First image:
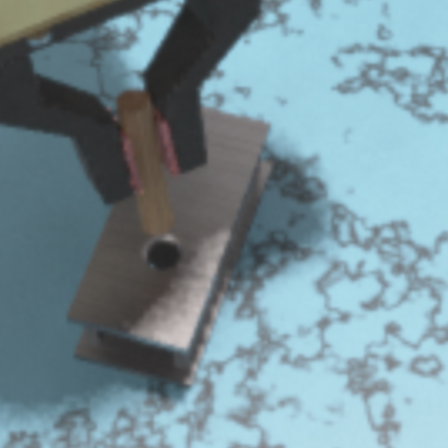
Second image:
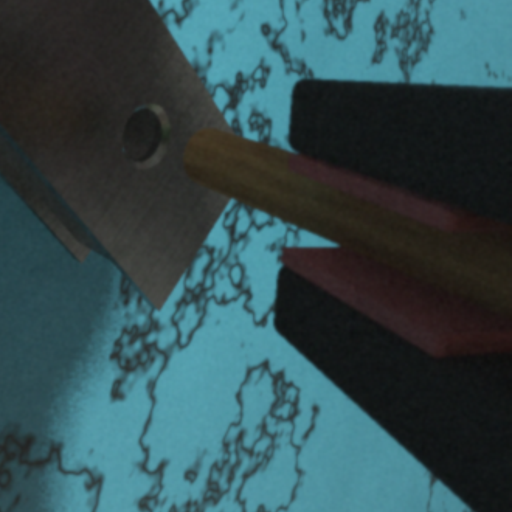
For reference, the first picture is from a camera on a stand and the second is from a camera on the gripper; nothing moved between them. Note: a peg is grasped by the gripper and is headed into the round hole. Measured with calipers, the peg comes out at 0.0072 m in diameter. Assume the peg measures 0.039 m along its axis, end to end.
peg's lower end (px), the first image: x=158, y=222
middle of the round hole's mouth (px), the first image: x=163, y=252
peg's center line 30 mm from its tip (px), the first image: x=138, y=130
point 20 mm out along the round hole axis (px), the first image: x=157, y=204
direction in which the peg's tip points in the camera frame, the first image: [0.10, 0.72, 0.69]
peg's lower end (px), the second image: x=206, y=156
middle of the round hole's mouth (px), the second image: x=147, y=136
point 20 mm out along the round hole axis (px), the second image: x=284, y=177
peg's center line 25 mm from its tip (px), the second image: x=424, y=235
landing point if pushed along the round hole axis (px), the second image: x=141, y=136
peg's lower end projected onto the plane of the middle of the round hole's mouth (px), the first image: x=161, y=248
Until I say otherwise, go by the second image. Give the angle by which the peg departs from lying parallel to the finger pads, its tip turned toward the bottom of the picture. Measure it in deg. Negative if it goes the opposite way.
0
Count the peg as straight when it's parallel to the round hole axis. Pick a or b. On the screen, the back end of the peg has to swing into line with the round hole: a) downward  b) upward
b
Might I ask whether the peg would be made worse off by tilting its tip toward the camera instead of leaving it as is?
No
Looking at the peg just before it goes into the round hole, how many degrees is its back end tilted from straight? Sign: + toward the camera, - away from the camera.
+9°
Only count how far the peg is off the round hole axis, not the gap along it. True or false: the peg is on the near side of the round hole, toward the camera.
True
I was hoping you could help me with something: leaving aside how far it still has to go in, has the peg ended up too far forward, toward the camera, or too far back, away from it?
forward
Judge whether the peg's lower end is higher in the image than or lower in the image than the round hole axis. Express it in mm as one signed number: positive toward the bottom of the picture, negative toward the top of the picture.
0
